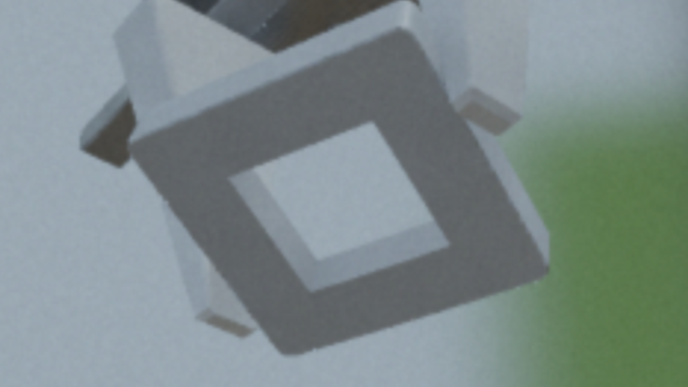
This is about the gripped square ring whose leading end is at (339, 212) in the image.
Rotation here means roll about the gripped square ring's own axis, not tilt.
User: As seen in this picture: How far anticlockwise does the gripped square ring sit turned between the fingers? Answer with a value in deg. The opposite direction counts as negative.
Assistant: -20

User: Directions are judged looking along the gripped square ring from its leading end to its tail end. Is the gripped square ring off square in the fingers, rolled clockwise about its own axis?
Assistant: yes

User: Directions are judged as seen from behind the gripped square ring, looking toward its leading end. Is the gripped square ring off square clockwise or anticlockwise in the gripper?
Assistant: anticlockwise

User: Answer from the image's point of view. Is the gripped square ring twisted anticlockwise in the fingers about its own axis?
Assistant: no
